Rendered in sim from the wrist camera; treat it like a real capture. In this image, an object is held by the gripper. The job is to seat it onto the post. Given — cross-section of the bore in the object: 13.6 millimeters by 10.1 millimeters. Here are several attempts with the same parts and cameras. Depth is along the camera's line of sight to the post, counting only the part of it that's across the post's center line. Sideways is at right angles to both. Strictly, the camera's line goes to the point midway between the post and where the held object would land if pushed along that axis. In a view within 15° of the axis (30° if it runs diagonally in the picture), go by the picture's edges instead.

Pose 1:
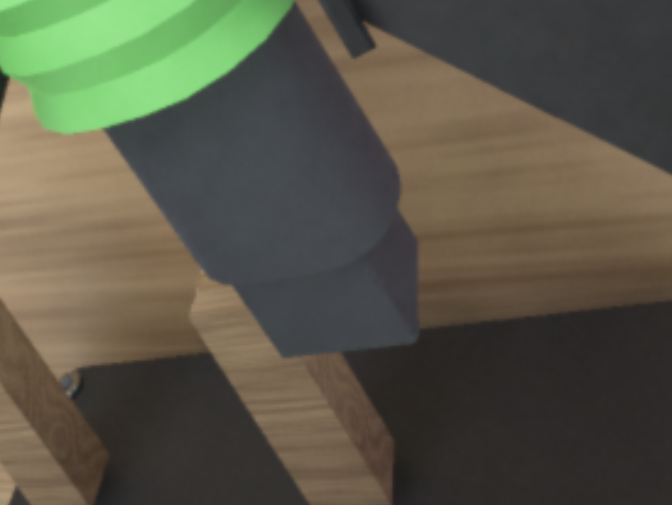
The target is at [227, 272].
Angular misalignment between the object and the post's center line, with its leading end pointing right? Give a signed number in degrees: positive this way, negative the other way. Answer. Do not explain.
2
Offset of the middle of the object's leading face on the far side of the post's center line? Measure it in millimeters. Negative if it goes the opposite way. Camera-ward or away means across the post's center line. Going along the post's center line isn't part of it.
-17.9
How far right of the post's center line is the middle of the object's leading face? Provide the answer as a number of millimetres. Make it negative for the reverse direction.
12.3
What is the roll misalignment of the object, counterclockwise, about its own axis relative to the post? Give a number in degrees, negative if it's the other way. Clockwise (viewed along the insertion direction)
-1
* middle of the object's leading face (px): [350, 297]
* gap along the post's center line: 1.1 mm

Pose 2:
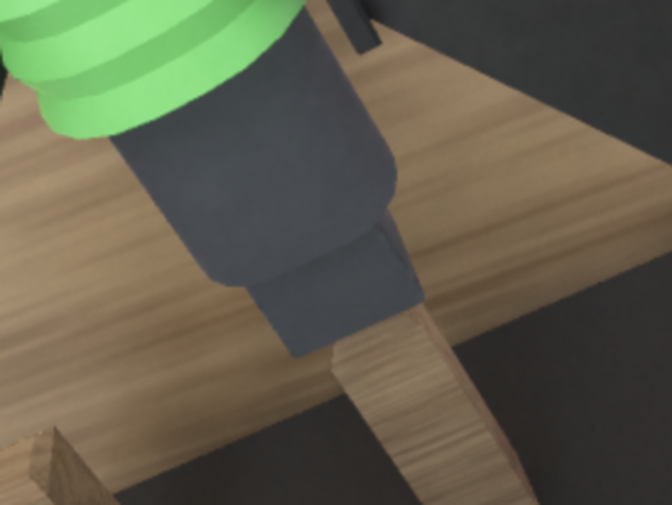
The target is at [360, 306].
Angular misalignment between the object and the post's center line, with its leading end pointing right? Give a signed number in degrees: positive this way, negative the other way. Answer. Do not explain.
0
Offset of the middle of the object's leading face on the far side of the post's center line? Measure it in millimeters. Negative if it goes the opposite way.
0.0
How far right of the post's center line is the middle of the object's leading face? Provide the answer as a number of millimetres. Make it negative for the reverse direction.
0.0
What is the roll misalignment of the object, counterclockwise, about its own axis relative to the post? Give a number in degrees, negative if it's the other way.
0
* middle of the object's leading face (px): [344, 282]
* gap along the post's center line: 4.5 mm

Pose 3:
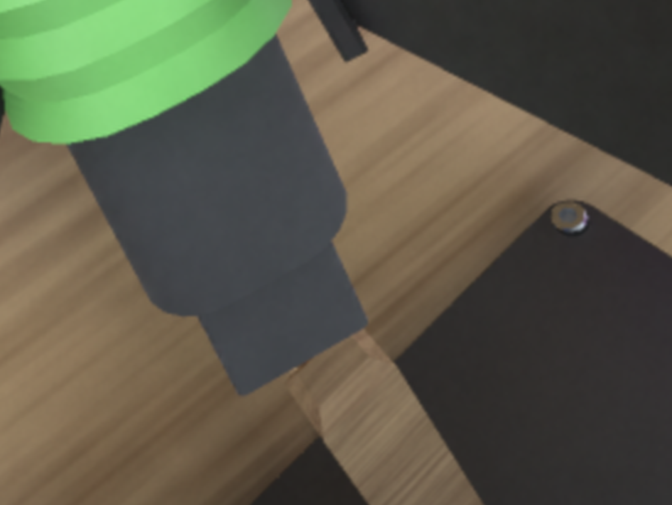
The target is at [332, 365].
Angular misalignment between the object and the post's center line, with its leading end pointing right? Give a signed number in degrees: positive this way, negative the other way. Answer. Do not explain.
-7
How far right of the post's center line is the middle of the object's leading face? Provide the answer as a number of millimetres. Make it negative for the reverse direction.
-1.6
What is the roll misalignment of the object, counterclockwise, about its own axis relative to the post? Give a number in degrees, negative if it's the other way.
-10
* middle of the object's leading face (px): [284, 317]
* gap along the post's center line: 11.9 mm

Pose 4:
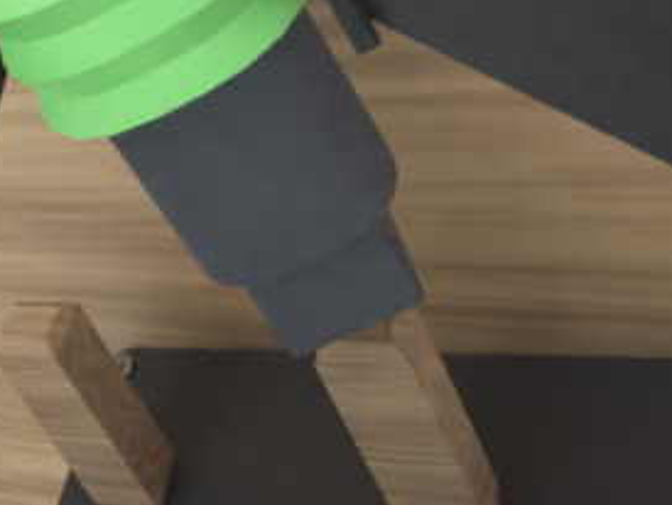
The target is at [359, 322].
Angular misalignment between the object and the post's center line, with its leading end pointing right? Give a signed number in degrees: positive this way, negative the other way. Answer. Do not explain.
5
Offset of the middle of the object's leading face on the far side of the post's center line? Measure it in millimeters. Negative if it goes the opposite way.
-1.5
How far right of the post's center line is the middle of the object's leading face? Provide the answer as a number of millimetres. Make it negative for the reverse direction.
0.6
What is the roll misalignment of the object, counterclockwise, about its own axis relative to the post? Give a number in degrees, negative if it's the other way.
20
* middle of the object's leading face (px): [344, 282]
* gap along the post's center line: 9.0 mm

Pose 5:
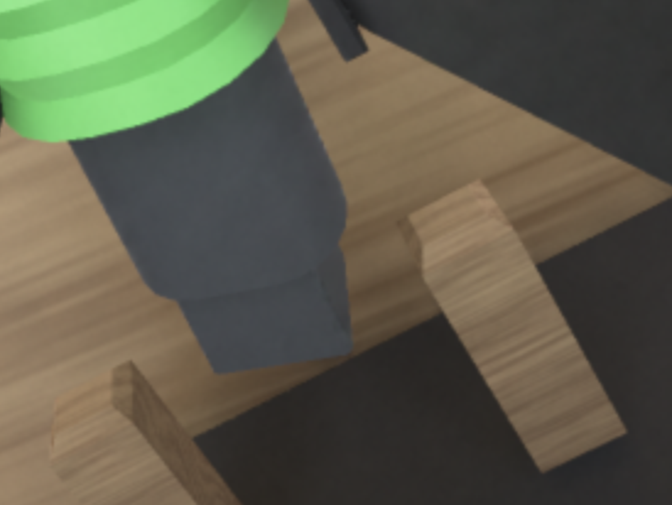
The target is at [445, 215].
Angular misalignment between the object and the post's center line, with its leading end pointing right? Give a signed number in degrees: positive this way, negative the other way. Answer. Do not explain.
-7
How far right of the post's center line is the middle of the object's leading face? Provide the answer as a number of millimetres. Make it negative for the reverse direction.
-24.8
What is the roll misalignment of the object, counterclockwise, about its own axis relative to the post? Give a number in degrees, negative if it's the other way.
-13
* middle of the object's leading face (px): [281, 312]
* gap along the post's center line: 1.3 mm

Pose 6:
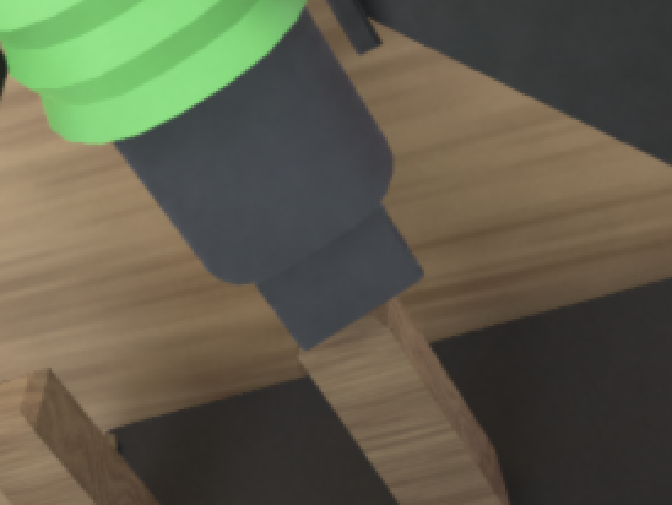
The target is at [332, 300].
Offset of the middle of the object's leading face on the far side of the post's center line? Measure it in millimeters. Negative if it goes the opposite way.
-1.3
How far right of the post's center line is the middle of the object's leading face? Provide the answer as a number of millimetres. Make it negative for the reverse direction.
3.3
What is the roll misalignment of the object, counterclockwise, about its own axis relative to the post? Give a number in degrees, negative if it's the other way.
17
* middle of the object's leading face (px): [343, 271]
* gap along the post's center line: 4.2 mm

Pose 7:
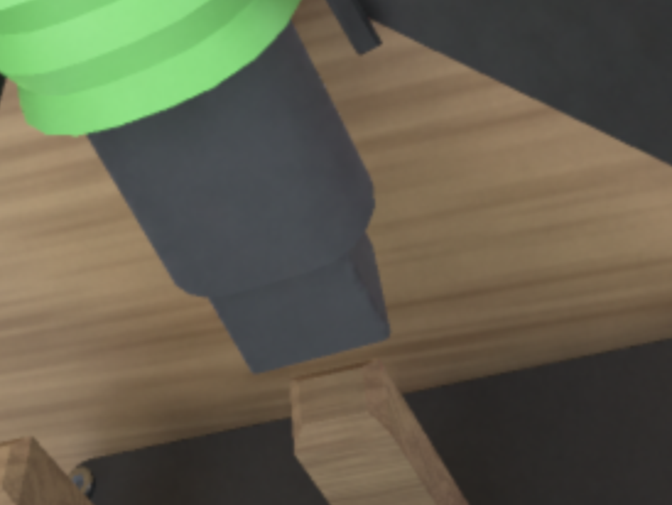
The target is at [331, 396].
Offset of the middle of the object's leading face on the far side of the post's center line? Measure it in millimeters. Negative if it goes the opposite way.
1.1
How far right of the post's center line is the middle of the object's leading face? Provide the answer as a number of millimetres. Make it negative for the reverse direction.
4.4
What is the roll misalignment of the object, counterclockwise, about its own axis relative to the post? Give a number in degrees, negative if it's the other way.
2
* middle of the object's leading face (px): [314, 306]
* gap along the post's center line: 12.8 mm

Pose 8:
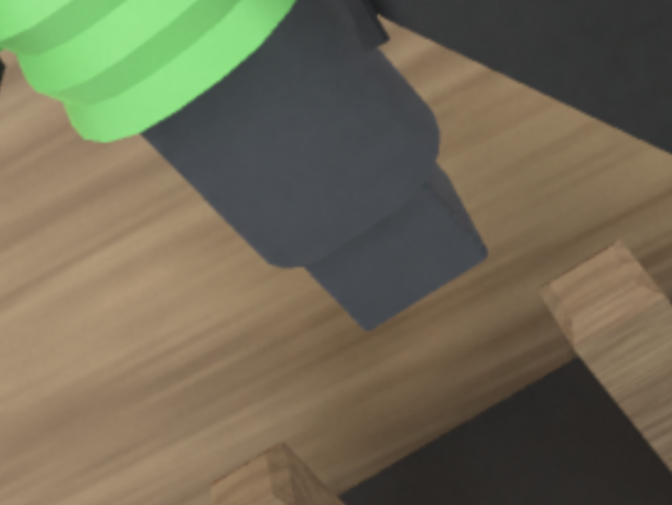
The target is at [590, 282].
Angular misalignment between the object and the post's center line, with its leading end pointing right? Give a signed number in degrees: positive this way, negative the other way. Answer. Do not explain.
2
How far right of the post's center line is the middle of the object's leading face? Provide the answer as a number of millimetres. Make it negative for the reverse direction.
-15.4
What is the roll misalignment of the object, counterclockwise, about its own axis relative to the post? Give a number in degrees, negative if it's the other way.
-2
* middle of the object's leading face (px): [408, 249]
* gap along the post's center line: 19.1 mm
